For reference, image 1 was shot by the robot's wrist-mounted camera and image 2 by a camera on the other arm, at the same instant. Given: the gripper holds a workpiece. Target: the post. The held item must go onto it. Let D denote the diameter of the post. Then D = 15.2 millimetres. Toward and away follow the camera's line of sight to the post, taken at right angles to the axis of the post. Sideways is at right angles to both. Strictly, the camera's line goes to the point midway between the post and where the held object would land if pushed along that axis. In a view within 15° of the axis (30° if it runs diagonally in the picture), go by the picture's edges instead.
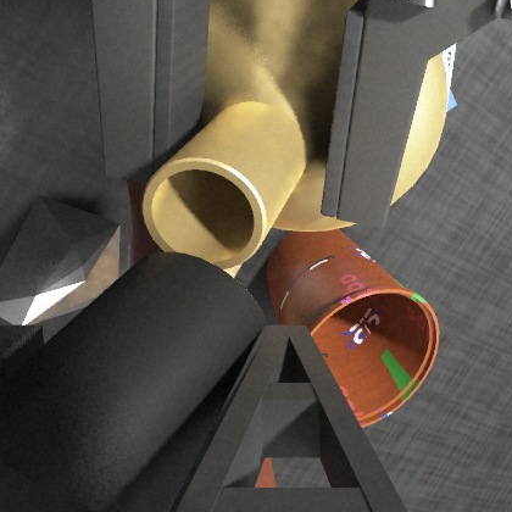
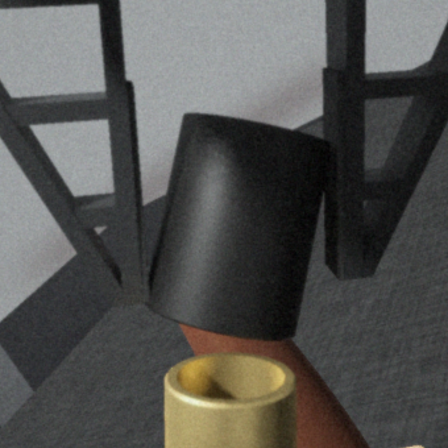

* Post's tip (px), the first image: (202,216)
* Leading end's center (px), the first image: (199,322)
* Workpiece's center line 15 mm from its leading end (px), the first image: (106,428)
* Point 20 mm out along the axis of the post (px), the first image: (110,332)
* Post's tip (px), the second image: (230,375)
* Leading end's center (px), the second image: (218,317)
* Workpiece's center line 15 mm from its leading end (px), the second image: (241,208)
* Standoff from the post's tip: 2.7 mm
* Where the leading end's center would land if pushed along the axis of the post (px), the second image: (218,337)
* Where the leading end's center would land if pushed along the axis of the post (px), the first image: (208,307)
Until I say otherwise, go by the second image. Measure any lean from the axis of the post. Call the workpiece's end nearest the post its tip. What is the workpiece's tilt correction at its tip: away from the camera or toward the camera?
The tip needs 7.1° away from the camera.
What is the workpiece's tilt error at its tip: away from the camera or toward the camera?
The tip is off by 7.1° toward the camera.
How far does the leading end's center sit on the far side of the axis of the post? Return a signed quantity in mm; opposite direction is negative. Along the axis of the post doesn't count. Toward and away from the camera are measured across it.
12.8
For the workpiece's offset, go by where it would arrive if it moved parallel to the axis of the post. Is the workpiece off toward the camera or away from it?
away
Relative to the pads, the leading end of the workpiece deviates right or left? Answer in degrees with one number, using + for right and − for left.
-17.1
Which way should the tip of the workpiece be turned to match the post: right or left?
Right
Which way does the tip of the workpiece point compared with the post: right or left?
Left
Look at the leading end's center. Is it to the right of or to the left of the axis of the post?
Left
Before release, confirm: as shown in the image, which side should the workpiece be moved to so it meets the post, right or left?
Right
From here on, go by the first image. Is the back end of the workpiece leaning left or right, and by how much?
Left, 8.2°
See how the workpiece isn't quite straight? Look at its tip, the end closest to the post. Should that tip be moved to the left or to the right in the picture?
Left
